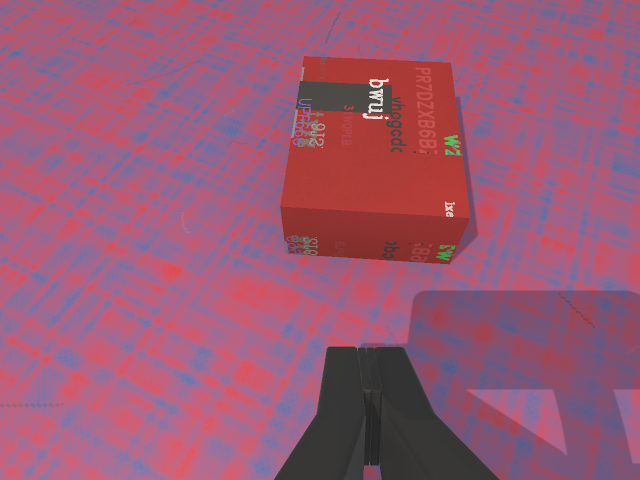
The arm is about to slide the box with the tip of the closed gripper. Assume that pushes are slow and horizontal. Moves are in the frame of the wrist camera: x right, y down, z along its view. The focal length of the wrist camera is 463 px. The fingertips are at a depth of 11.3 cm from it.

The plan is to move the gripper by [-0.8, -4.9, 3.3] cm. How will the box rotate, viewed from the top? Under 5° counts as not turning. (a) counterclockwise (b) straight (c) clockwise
c

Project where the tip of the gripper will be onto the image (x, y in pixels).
[329, 193]

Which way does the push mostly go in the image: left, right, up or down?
up
